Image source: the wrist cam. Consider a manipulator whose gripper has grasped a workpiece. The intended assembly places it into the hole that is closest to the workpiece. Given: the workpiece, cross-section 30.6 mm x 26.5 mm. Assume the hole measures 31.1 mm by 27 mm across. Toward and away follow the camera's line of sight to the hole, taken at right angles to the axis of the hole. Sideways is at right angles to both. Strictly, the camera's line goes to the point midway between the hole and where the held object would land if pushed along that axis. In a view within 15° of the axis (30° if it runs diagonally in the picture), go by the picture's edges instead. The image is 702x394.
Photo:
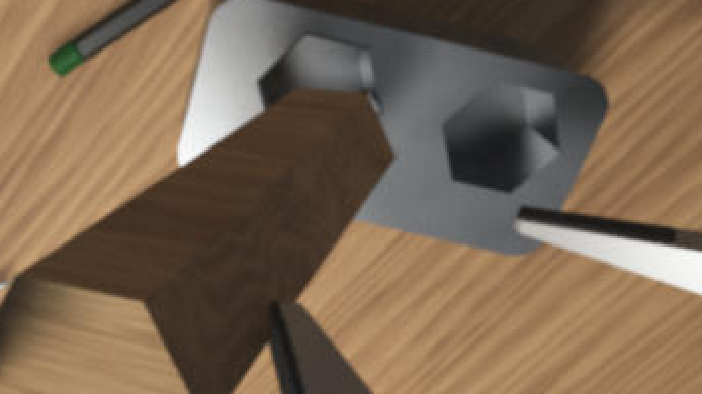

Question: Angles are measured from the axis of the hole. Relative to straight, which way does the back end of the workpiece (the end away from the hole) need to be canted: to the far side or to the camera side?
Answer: Far side
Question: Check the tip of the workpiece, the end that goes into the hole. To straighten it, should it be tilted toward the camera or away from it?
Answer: Toward the camera
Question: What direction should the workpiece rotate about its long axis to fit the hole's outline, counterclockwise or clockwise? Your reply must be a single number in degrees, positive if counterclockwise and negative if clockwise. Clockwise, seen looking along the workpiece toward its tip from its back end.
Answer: -12.3
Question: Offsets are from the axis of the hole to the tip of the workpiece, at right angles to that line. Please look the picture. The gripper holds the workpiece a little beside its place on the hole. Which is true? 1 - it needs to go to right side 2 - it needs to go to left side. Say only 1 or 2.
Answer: 1
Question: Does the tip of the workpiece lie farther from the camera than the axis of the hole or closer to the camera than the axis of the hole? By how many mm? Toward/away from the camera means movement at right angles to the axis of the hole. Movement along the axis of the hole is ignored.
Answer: 5.0 mm farther
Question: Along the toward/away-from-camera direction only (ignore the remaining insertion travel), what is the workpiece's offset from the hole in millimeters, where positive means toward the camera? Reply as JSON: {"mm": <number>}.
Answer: {"mm": -5.0}
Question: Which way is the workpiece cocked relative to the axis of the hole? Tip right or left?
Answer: Right
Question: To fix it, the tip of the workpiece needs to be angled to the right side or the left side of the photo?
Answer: It needs to be angled to the left side.
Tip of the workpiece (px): (327,148)
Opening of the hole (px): (320,96)
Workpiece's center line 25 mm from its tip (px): (297,178)
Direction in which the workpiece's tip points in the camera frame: [0.42, -0.35, 0.84]
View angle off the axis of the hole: 15.8 degrees
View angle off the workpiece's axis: 19.4 degrees
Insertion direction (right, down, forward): [0.07, -0.42, 0.90]
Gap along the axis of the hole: 24.1 mm
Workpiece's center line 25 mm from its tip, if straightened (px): (342,186)
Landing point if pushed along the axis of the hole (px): (315,119)
